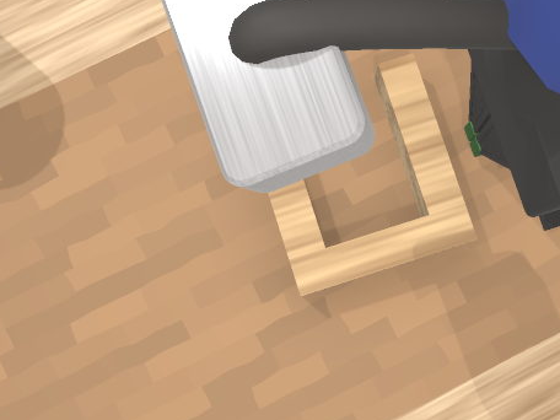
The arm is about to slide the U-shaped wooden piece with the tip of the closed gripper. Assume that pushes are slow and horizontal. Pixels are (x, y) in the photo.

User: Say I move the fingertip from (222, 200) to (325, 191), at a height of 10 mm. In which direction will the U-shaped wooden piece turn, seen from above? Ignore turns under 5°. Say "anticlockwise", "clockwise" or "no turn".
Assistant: no turn
